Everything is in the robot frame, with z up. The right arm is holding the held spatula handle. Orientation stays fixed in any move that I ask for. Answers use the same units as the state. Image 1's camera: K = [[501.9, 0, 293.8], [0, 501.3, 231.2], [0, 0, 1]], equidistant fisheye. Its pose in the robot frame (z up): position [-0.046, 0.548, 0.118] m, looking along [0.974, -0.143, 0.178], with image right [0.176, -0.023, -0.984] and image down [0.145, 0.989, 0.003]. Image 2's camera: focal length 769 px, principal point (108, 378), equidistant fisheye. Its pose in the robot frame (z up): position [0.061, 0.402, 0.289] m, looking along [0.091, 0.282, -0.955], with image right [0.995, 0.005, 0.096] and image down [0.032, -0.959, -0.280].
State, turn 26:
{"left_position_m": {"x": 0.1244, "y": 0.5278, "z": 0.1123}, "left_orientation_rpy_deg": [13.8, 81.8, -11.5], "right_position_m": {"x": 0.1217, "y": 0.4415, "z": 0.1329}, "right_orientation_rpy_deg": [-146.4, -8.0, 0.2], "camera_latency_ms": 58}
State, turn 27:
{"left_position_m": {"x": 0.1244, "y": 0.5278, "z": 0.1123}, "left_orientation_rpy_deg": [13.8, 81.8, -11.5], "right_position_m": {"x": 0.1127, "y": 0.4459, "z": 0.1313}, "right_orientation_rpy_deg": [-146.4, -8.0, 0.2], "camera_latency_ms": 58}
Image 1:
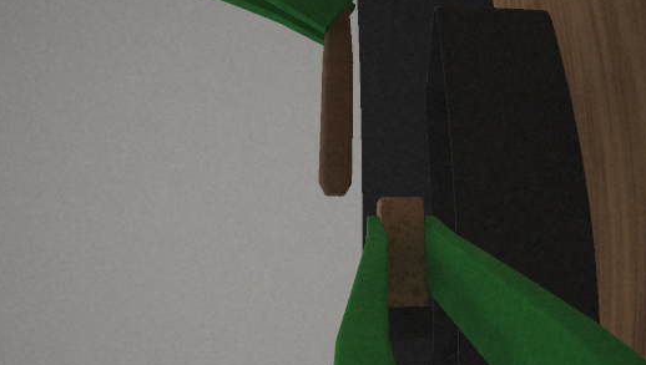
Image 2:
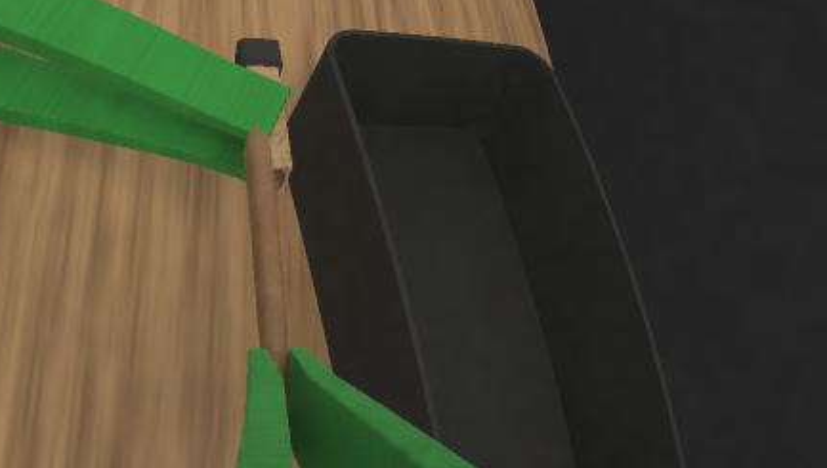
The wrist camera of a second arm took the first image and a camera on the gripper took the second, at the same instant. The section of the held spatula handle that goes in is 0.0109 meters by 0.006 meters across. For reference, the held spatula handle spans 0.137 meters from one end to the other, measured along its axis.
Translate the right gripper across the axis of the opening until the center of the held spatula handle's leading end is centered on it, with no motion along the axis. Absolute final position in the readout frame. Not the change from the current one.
{"x": 0.1230, "y": 0.4453, "z": 0.1102}
